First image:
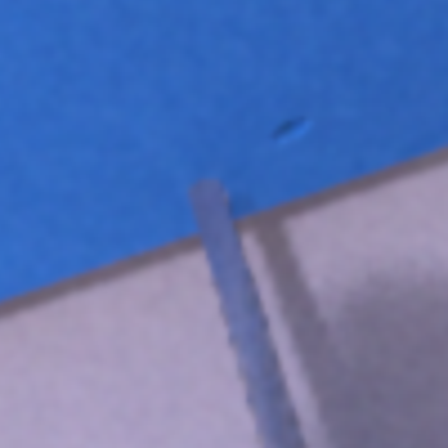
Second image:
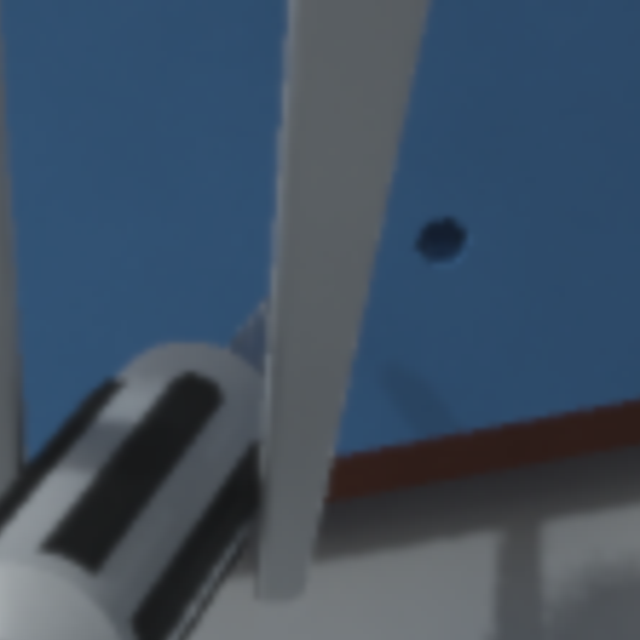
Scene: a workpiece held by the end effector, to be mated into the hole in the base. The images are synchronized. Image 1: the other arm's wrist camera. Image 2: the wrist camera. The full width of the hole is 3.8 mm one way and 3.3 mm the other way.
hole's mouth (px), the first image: (289, 130)
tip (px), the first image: (205, 188)
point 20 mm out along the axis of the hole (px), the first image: (397, 327)
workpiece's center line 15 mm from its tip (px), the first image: (248, 332)
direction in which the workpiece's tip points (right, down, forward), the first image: [-0.16, -0.70, 0.70]
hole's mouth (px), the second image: (442, 242)
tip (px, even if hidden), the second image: (309, 279)
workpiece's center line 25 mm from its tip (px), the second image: (232, 384)
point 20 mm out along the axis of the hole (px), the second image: (464, 368)
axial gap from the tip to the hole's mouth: 2.8 mm
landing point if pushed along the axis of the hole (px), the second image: (308, 262)
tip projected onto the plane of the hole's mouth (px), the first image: (192, 161)

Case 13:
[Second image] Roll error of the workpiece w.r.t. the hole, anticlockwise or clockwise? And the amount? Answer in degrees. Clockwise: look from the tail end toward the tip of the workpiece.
Hard to tell from this view: somewhere between 12 deg clockwise and 18 deg anticlockwise. I'd look again from closer, or from another side.

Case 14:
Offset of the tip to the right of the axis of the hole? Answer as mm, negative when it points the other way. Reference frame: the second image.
-9.5

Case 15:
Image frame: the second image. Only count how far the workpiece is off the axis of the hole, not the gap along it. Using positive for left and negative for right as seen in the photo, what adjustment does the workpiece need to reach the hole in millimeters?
-9.5 mm

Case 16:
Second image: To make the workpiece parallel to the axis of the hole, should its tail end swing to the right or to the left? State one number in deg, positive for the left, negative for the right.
-12

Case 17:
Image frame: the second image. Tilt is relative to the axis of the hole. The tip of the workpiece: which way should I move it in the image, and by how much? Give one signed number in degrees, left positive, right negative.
12°

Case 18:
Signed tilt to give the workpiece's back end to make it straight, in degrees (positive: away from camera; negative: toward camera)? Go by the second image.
+11°

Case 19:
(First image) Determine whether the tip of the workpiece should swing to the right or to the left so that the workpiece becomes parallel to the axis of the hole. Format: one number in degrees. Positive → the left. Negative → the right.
7
